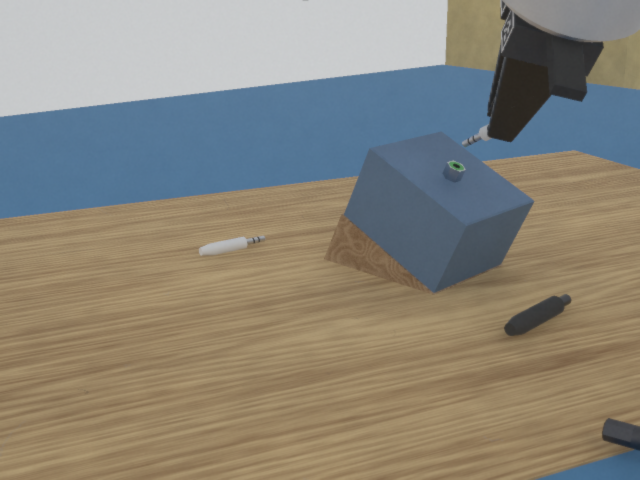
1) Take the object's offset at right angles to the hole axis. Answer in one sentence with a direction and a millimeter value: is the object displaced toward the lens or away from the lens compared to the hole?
It is displaced 3 mm away from the lens.

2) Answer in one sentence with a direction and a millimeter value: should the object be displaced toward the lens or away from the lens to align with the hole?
It should be displaced 3 mm toward the lens.

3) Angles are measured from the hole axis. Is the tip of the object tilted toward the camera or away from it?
away

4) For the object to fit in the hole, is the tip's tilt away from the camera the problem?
Yes

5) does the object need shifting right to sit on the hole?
yes

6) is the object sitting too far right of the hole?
no

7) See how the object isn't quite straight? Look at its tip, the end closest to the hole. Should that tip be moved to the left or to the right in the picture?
Right

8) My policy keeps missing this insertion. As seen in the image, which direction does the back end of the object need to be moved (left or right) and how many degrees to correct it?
Left, 31 degrees

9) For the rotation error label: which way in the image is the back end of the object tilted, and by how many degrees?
Right, 31°
